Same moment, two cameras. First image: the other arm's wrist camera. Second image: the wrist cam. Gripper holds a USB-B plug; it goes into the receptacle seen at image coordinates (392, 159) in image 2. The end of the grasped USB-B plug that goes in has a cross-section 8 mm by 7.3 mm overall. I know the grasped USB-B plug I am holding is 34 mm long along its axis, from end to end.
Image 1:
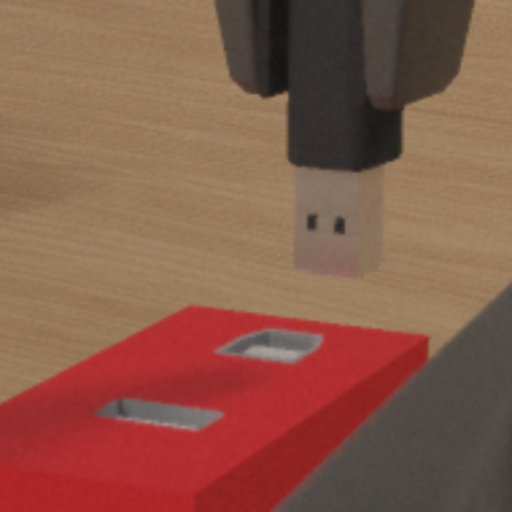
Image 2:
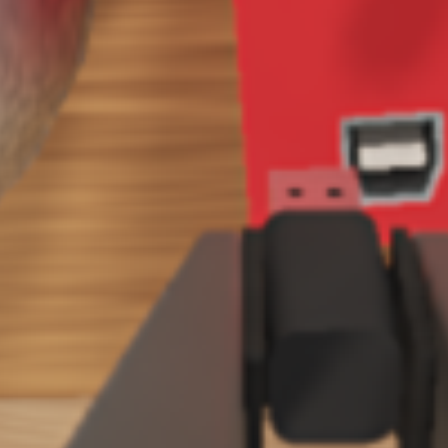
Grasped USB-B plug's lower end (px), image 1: (343, 267)
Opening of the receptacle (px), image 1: (275, 345)
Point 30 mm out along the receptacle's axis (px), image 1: (277, 82)
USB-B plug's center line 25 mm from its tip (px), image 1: (347, 44)
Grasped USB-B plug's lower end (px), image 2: (311, 203)
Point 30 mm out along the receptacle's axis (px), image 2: (422, 289)
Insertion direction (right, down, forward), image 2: [0.00, -0.20, 0.98]
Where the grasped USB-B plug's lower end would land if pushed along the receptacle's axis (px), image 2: (307, 165)
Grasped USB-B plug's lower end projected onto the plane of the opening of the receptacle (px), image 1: (342, 353)

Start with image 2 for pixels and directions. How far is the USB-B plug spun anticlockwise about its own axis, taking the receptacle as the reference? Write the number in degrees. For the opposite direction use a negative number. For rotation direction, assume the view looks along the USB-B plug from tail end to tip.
-4

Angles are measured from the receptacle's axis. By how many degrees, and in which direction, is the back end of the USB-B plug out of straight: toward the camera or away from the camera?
2°, away from the camera

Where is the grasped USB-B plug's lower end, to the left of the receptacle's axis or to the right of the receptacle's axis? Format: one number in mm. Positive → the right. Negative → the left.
-8.4

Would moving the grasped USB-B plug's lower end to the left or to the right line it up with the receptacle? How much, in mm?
Right, 8.4 mm

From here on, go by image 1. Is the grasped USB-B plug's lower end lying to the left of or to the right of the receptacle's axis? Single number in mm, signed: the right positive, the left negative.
7.4
